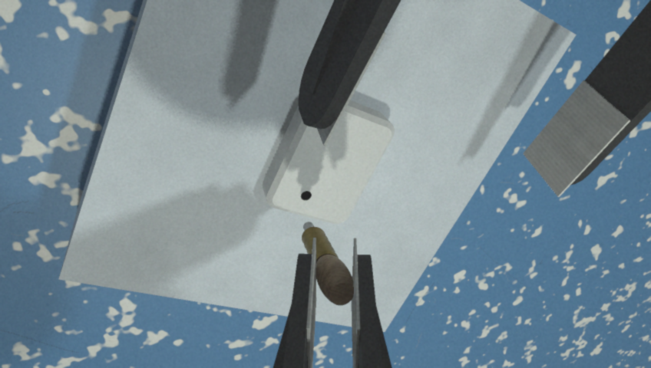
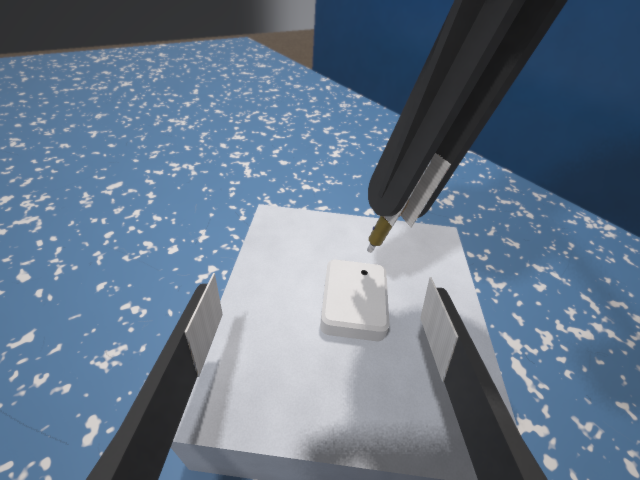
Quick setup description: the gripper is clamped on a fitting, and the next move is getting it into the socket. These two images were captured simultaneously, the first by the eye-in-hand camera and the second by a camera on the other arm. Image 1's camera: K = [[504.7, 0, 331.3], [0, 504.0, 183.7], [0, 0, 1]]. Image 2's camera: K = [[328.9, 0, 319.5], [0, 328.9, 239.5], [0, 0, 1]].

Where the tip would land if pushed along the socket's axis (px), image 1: (299, 205)
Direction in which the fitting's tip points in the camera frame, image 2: [-0.19, 0.56, 0.80]
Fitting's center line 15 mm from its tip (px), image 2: (378, 234)
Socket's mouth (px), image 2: (364, 272)
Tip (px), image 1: (308, 226)

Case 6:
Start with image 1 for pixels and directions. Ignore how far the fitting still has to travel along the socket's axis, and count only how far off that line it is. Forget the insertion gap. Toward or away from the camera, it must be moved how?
Toward the camera
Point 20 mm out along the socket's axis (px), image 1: (320, 226)
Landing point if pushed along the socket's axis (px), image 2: (365, 267)
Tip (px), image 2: (369, 250)
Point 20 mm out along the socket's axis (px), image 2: (370, 247)

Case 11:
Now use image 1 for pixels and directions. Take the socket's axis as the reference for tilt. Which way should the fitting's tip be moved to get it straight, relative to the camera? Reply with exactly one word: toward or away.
toward

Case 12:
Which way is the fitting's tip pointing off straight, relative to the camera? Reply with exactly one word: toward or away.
away
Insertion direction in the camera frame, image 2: [-0.07, 0.73, 0.68]
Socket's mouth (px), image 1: (306, 195)

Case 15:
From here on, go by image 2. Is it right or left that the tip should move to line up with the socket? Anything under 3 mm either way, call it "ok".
ok

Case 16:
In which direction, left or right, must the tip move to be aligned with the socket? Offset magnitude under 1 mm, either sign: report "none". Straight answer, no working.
none
